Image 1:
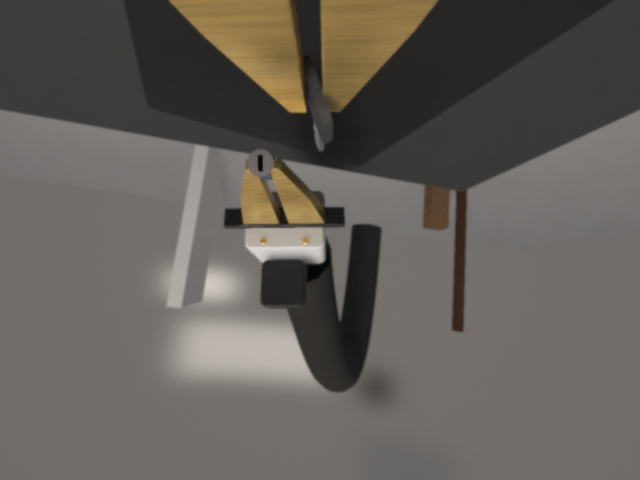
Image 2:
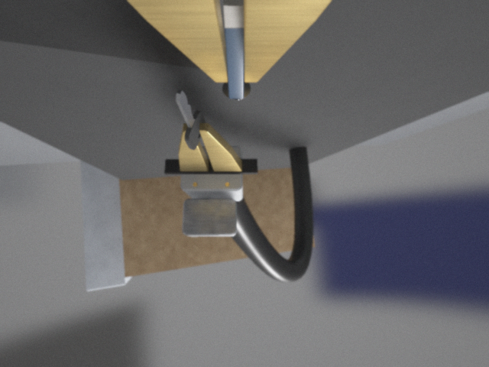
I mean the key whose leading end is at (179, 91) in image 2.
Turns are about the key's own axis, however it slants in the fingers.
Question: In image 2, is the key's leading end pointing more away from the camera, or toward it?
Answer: toward
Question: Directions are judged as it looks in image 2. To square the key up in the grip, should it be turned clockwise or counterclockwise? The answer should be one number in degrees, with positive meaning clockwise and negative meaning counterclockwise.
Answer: -20
